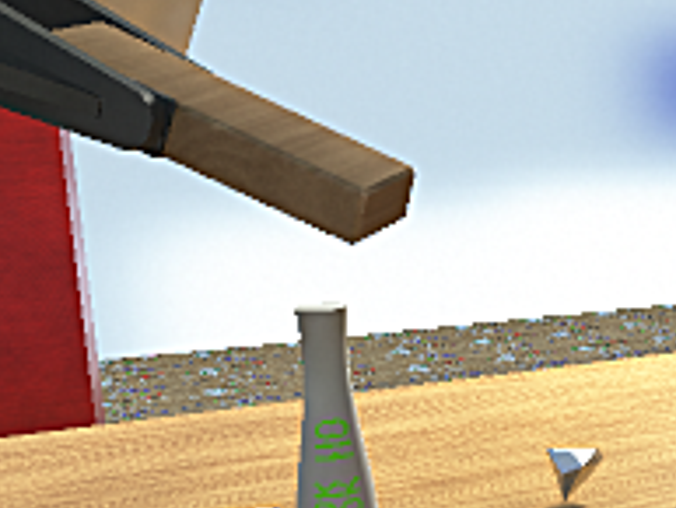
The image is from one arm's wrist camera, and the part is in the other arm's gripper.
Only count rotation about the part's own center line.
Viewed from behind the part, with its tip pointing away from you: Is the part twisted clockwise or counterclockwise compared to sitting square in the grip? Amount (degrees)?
clockwise, 14 deg
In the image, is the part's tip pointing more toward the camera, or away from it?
toward
